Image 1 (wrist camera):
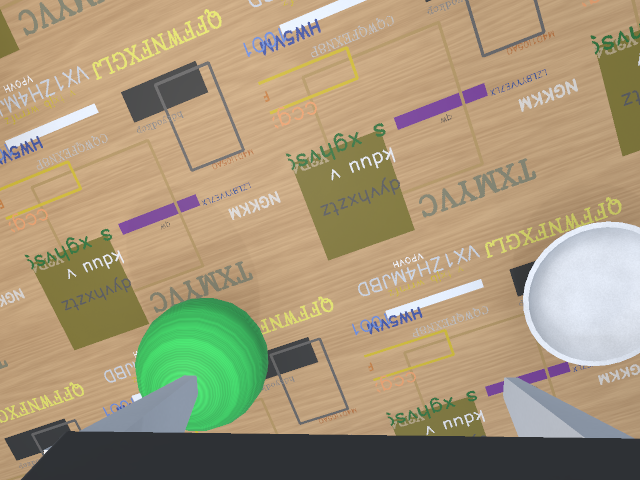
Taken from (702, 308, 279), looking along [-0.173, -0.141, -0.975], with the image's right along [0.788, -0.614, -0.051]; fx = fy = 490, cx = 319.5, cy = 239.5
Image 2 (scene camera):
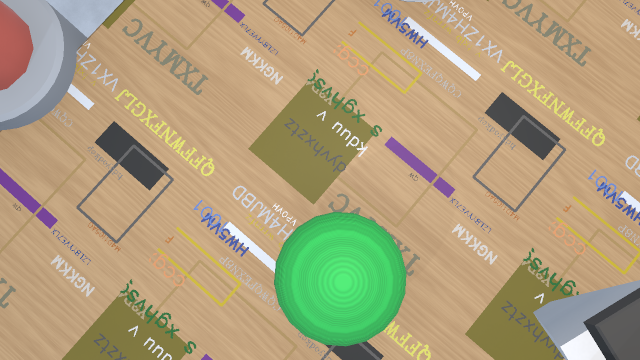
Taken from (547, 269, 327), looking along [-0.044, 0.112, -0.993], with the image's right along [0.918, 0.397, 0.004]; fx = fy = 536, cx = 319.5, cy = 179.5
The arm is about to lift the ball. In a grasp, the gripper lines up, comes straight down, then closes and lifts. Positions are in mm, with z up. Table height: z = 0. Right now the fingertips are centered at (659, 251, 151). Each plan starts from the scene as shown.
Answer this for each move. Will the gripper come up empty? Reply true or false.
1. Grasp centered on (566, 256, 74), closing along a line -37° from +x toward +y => true
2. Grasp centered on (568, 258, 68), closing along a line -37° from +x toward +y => true
